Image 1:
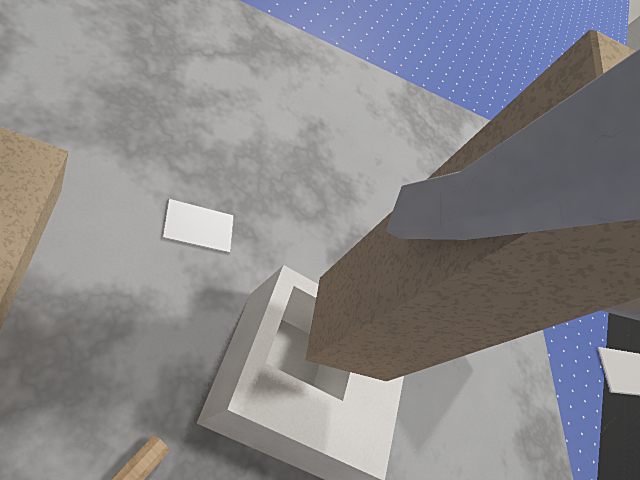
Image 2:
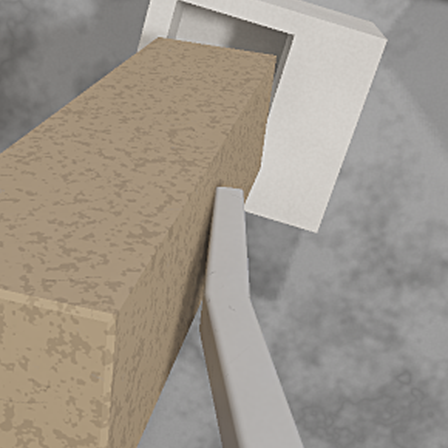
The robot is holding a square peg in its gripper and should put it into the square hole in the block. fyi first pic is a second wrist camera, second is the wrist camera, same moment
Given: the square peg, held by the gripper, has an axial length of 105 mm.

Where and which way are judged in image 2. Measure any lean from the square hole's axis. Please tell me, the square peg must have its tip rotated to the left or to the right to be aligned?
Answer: To the left.
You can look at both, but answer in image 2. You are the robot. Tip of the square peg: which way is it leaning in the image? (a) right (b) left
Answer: a
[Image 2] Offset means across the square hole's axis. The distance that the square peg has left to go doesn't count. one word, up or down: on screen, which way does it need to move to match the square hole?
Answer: up
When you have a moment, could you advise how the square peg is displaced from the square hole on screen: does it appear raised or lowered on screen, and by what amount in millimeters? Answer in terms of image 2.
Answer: Lowered, 1.8 mm
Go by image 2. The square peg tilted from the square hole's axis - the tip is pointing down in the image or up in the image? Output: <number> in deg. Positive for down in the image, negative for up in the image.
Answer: -3
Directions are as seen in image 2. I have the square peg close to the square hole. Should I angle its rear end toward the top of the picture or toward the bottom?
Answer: Top
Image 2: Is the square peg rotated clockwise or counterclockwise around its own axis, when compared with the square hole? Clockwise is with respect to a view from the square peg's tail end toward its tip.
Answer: Counterclockwise
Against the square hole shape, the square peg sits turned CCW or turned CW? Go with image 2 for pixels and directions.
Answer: CCW
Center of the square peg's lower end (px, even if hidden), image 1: (351, 329)
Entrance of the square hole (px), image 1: (317, 341)
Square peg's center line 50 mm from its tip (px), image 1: (443, 274)
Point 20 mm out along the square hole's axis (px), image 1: (348, 325)
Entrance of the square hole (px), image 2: (218, 75)
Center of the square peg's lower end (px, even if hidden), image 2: (210, 102)
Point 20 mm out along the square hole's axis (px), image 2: (212, 92)
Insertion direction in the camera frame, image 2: [0.08, -0.30, 0.95]
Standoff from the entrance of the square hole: 0.0220 m
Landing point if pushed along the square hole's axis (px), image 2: (218, 82)
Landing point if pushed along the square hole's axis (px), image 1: (317, 347)
